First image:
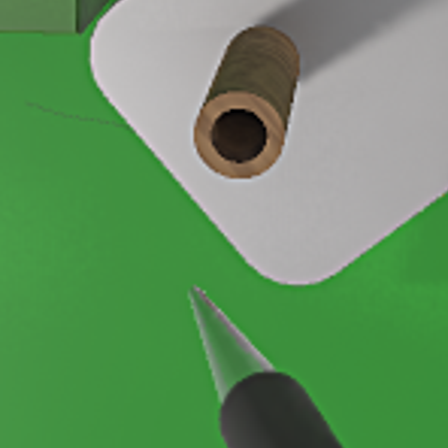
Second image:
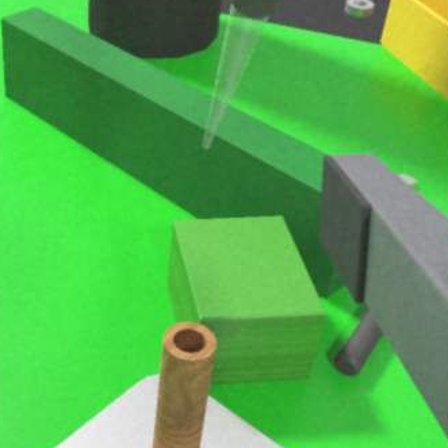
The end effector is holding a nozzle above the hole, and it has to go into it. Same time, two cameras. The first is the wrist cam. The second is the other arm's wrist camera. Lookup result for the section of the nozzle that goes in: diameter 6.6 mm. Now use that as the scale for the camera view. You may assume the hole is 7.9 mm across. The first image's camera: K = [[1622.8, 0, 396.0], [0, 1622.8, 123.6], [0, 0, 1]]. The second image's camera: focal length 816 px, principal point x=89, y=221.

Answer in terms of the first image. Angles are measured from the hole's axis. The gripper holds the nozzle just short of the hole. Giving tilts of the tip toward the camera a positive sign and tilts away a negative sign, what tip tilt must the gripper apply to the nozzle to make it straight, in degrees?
+8°

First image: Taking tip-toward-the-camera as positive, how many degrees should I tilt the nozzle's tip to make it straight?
8 degrees

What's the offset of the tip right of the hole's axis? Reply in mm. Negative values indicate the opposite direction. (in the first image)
+0.5

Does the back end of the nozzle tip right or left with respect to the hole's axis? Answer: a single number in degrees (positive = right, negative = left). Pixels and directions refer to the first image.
+14

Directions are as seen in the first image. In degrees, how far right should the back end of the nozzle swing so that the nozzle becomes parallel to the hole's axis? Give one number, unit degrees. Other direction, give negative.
-14

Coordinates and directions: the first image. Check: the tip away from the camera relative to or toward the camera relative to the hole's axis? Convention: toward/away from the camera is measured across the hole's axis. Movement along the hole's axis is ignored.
Away

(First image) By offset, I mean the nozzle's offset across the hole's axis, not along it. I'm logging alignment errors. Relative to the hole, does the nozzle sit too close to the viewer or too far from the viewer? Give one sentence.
It sits too far from the viewer.
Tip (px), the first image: x=194, y=292
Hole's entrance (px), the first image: x=239, y=135
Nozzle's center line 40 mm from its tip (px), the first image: x=275, y=433
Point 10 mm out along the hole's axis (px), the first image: x=232, y=156
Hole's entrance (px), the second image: x=189, y=340
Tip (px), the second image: x=205, y=146
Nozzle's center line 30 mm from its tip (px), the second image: x=244, y=28
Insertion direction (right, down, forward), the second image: [-0.01, 0.79, 0.61]
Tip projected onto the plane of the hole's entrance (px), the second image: x=182, y=341
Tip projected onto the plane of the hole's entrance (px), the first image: x=239, y=148

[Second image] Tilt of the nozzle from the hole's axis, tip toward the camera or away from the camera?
Away

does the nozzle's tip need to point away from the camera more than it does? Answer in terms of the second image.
no
